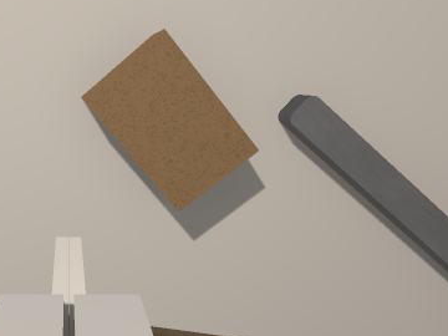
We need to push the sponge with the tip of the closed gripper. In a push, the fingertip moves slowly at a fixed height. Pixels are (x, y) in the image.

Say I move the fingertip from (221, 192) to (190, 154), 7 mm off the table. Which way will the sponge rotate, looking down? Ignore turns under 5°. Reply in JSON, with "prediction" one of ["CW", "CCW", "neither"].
{"prediction": "neither"}
